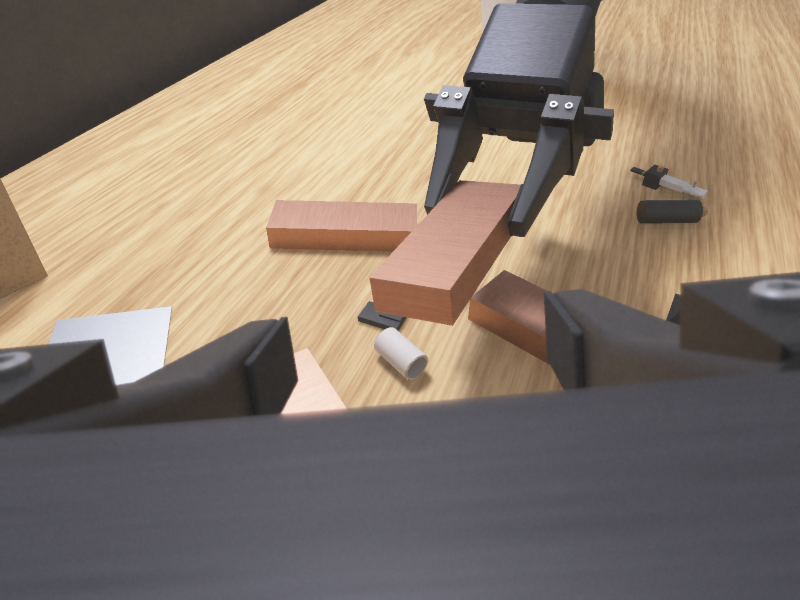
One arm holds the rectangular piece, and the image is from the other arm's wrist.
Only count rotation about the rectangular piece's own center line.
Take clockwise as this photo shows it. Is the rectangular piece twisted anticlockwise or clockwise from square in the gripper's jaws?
anticlockwise
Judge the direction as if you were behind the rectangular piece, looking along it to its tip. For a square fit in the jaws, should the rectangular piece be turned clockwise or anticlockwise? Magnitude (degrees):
anticlockwise, 4°
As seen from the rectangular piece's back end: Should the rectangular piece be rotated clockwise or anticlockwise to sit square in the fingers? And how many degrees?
anticlockwise, 4°
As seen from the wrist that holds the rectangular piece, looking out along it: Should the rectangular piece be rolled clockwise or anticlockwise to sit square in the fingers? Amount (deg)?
anticlockwise, 4°
